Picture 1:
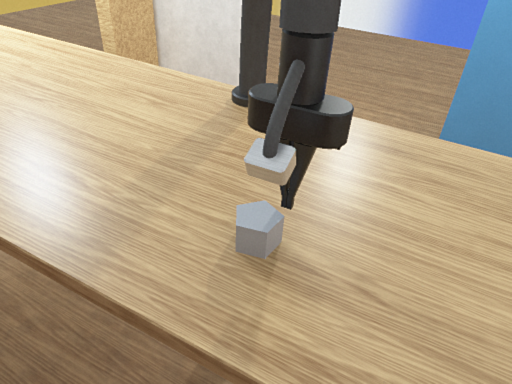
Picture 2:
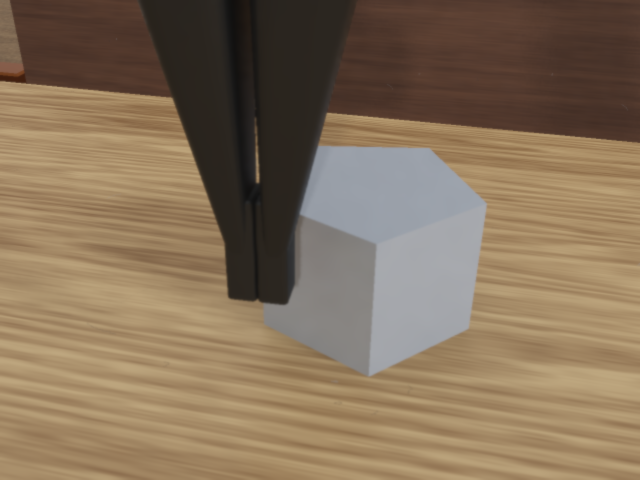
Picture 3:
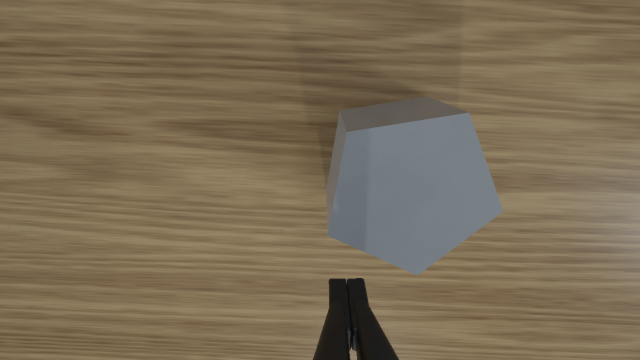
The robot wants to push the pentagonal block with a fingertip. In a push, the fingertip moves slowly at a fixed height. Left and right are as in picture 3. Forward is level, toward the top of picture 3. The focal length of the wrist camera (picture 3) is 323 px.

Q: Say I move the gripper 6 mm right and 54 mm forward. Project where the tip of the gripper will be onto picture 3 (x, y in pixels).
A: (367, 169)

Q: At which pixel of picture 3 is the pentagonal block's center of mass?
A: (398, 176)

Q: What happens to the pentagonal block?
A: It slides, and turns clockwise by about 35° (seen from above).
